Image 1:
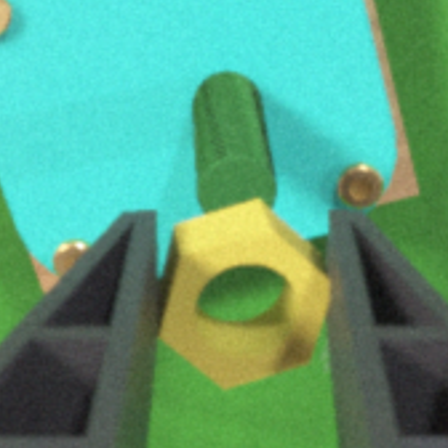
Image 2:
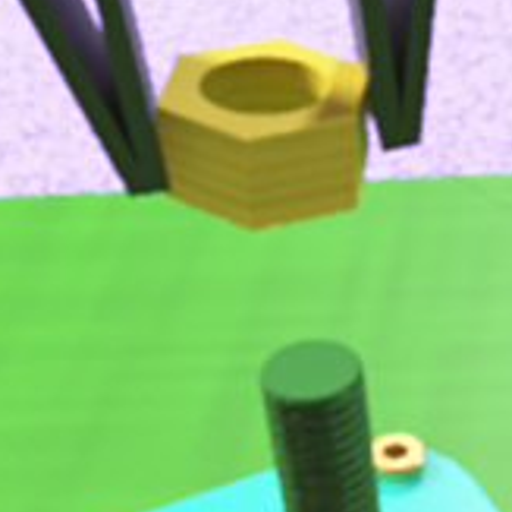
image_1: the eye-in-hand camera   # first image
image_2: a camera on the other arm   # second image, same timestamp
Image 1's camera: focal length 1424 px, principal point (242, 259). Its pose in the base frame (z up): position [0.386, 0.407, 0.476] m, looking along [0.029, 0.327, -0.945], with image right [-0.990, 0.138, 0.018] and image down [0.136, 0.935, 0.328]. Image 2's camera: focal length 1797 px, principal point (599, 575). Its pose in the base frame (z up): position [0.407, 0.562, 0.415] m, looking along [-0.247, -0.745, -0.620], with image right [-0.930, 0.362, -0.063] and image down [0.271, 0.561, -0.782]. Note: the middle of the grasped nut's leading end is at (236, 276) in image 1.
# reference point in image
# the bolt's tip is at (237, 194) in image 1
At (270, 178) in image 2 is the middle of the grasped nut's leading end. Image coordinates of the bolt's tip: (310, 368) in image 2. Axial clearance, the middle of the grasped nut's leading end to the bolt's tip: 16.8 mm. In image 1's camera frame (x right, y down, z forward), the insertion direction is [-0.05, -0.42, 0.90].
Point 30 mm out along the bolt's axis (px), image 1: (254, 342)
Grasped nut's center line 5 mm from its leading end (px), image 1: (243, 301)
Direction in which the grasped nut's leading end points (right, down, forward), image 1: [-0.13, -0.40, 0.91]
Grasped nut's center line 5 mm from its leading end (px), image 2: (265, 110)
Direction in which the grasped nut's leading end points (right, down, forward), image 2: [-0.06, 0.75, 0.66]
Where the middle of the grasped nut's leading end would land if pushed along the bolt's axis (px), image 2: (301, 375)
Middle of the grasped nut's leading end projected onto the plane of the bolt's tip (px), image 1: (228, 201)
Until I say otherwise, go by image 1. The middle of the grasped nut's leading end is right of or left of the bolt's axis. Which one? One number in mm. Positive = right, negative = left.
-1
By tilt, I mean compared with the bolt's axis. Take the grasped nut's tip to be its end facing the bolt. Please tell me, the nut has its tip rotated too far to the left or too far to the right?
Too far to the left.
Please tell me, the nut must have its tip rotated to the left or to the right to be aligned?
To the right.
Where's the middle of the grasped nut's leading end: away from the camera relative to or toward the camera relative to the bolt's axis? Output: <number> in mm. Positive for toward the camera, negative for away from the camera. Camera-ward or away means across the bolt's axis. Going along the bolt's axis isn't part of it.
-1
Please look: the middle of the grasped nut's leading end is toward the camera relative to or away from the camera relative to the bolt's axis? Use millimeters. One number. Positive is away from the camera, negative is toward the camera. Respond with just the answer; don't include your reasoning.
+1
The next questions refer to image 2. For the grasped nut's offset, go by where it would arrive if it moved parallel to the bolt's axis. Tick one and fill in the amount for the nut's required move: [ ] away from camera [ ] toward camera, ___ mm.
Away from camera, 1 mm
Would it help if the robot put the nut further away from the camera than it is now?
Yes
